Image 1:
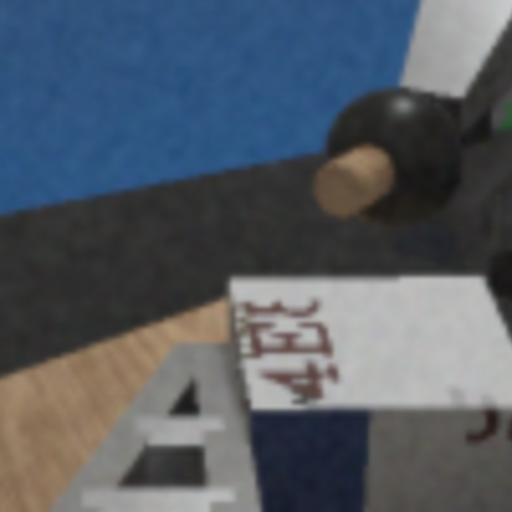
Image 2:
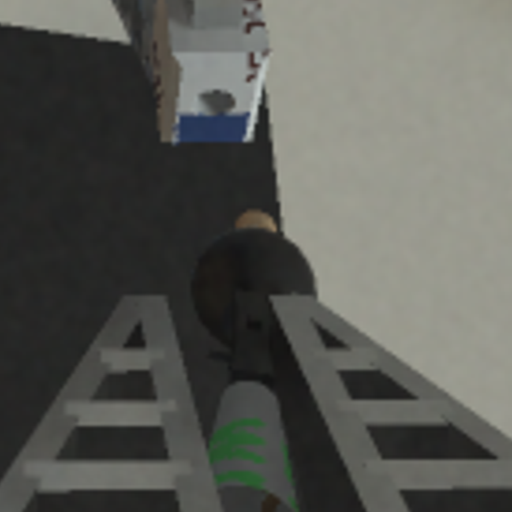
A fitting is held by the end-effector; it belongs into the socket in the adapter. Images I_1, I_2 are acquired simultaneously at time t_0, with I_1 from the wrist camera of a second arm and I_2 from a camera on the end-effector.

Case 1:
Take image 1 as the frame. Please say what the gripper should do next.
Tilt the fitting's tail end 25 degrees left and 23 degrees toward the camera, pivoting on its tip. Shift the fitting 3 mm left and 2 mm away from the camera. Then slide it straight in.
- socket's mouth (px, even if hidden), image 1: [355, 342]
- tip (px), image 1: [338, 190]
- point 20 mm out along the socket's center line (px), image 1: [321, 226]
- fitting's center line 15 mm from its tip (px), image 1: [389, 159]
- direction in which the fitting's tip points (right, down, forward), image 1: [-0.50, 0.07, -0.87]
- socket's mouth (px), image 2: [213, 103]
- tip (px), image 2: [255, 228]
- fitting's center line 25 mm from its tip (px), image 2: [252, 328]
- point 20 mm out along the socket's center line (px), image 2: [231, 220]
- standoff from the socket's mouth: 23 mm
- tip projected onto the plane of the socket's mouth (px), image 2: [232, 95]
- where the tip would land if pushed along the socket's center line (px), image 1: [378, 316]
